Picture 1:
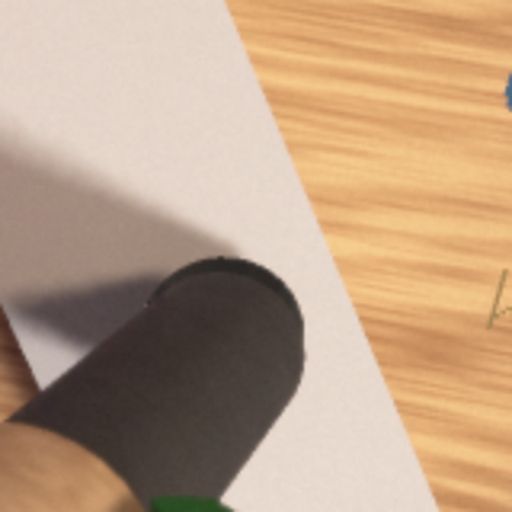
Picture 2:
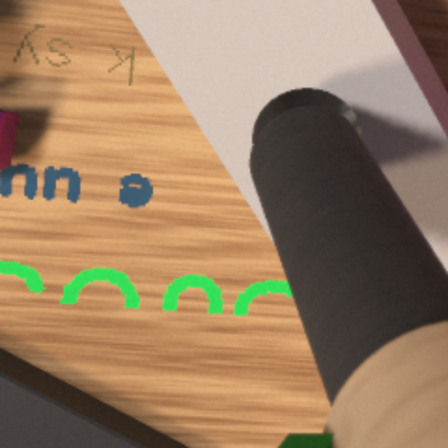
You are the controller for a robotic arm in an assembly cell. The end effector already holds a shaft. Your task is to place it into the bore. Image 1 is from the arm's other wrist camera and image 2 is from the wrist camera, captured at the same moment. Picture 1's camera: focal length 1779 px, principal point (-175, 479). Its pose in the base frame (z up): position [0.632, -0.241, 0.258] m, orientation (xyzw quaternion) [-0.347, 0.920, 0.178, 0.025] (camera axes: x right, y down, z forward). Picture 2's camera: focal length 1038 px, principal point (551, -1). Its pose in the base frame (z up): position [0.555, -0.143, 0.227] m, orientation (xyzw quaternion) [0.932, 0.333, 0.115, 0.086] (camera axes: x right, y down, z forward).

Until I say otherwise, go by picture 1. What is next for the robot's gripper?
Tilt the shaft's rear end 14 deg to the right, pivoting on its tip. Then slide it straight in.
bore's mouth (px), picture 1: (220, 336)
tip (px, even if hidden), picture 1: (223, 351)
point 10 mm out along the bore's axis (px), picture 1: (224, 356)
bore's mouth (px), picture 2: (307, 138)
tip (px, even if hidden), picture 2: (304, 153)
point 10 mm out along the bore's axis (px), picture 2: (303, 159)
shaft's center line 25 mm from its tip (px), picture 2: (332, 211)
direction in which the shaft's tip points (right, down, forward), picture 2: [-0.39, -0.23, 0.89]
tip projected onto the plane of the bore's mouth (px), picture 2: (307, 138)
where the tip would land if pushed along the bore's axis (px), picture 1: (220, 336)
